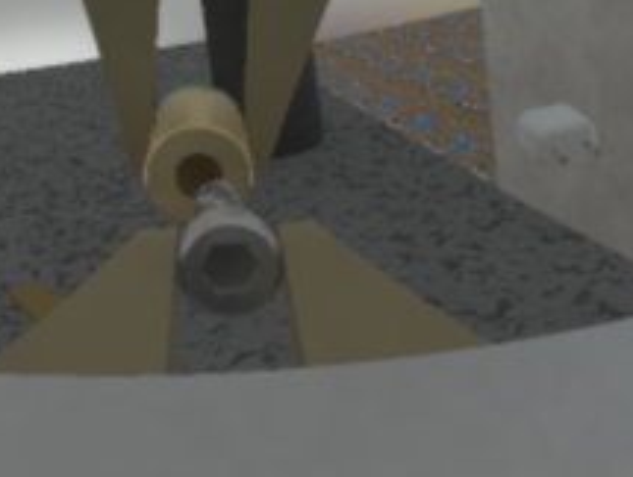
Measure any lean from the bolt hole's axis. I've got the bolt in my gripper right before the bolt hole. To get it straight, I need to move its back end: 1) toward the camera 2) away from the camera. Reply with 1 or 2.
2

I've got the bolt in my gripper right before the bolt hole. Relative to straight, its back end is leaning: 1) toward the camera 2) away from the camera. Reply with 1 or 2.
1

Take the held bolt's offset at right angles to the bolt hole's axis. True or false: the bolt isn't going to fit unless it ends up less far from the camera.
True

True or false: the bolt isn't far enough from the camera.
False

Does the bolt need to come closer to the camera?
Yes.

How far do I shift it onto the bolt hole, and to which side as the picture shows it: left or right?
3.2 mm to the left

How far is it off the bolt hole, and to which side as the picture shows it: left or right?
3.2 mm to the right

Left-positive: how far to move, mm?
3.2 mm
